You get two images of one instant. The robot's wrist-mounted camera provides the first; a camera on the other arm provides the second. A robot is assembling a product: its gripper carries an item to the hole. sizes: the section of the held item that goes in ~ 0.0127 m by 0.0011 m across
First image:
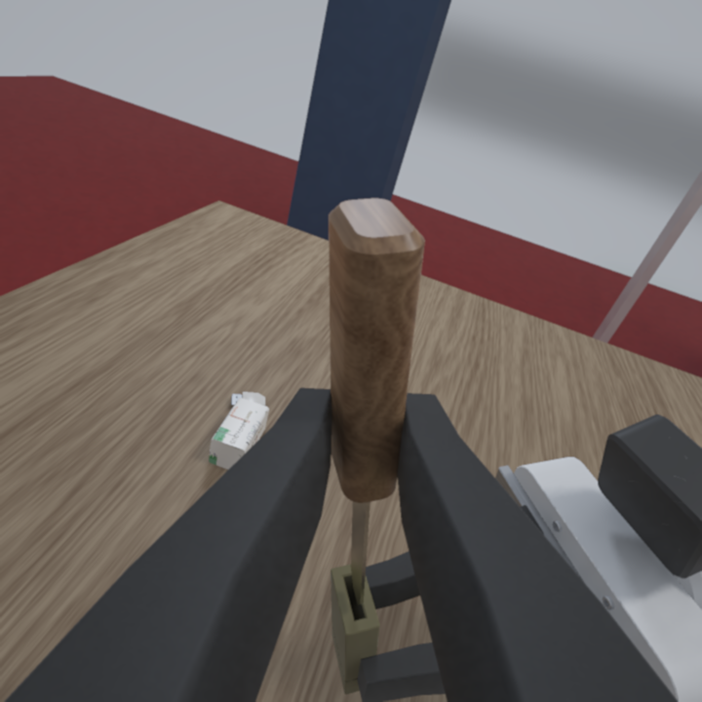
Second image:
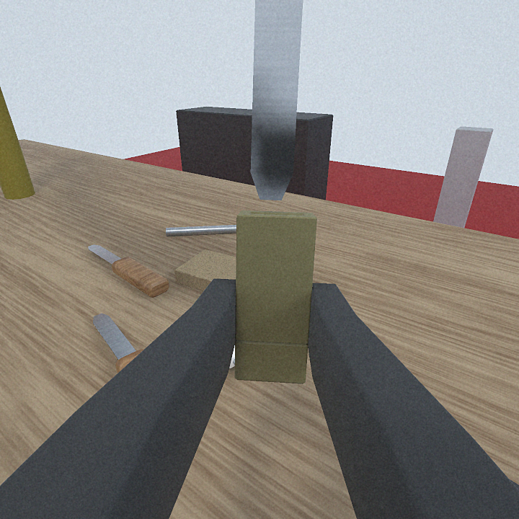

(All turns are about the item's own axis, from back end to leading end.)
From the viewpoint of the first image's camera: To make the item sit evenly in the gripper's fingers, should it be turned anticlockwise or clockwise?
Clockwise

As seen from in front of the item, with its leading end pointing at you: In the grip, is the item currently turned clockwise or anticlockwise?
Clockwise
